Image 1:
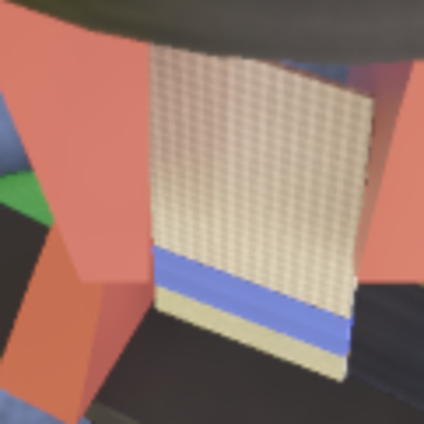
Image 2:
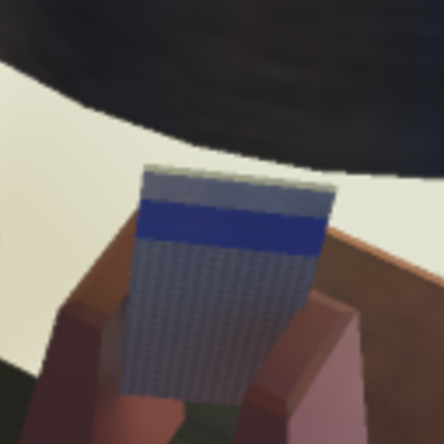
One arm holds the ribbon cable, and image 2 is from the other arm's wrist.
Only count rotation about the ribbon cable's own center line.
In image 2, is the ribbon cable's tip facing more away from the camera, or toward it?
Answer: toward

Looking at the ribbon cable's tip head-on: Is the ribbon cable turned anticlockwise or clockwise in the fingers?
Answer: anticlockwise

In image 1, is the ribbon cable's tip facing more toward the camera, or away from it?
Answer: away
